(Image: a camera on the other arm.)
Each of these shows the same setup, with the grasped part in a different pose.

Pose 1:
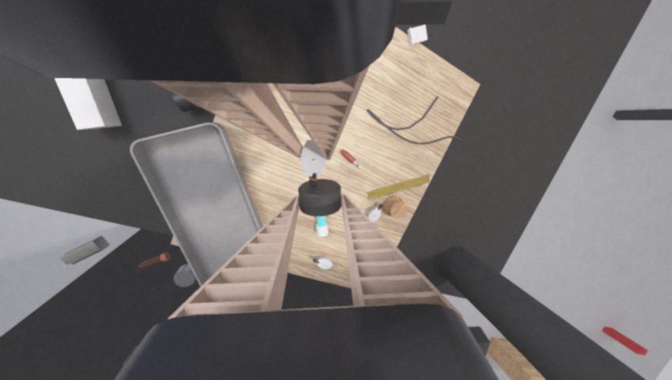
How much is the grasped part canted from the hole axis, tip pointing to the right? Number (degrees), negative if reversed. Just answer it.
-2
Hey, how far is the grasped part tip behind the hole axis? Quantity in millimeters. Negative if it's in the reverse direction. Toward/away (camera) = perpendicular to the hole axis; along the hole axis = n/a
-0.4
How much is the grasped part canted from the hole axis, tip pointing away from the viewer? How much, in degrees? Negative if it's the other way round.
2
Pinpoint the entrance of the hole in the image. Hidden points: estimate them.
[314, 185]
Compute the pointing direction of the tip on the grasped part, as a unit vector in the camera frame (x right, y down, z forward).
[-0.02, 0.91, 0.42]

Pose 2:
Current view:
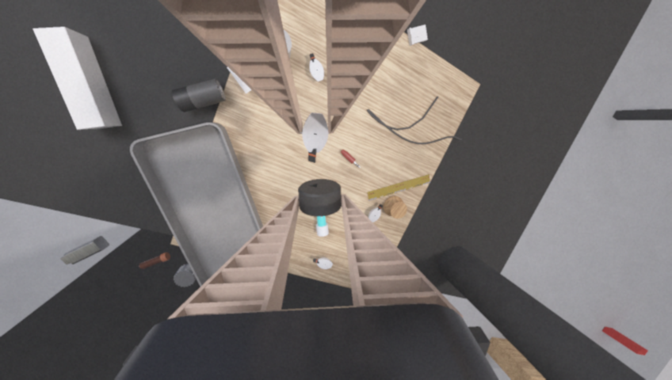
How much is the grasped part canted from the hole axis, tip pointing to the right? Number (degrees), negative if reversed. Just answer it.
-8
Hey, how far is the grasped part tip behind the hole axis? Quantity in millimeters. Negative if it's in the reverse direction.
1.7
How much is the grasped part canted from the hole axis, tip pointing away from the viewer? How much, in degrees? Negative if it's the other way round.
6
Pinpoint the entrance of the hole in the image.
[314, 185]
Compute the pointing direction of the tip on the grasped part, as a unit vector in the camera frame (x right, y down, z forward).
[-0.13, 0.88, 0.46]

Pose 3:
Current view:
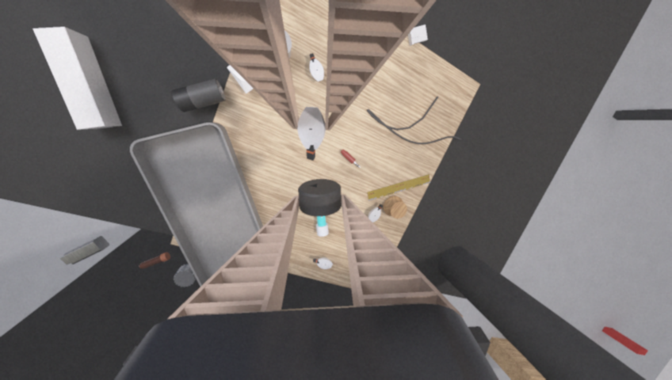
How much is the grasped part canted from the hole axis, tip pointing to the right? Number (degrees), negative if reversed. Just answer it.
-3
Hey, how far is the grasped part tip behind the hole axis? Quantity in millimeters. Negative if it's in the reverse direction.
-6.1
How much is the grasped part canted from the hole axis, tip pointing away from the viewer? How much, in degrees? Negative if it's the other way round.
3
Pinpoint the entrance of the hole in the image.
[314, 185]
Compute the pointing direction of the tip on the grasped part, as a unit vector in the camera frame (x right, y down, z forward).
[-0.04, 0.91, 0.42]

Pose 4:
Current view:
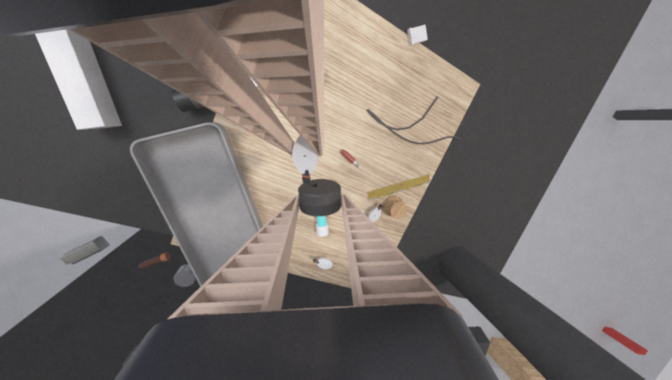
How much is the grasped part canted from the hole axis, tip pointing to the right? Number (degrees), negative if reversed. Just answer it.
0
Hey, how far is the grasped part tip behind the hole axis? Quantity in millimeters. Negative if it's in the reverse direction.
-2.0
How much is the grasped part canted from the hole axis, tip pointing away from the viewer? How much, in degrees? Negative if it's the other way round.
0
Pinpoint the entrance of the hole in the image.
[314, 185]
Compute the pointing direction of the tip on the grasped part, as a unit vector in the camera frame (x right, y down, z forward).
[0.02, 0.92, 0.39]
